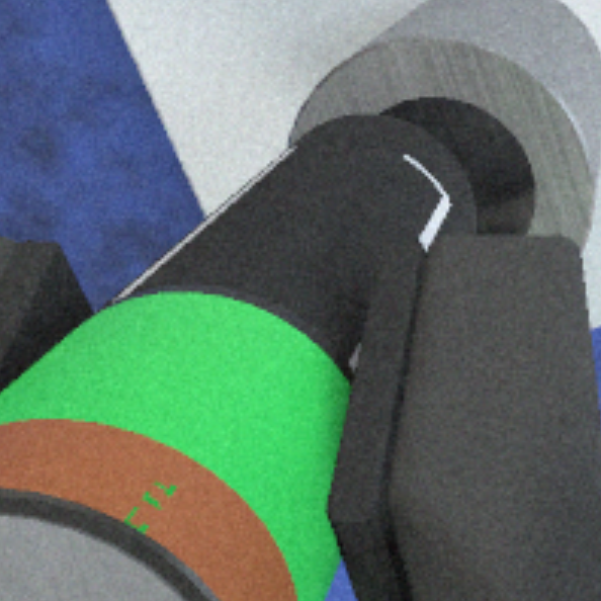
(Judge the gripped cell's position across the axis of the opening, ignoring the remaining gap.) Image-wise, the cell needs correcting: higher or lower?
Lower
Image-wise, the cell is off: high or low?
High
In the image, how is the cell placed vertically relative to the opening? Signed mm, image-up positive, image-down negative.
+0.9 mm
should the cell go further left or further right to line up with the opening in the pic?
further right
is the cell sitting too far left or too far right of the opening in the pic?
too far left
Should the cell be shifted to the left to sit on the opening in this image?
No
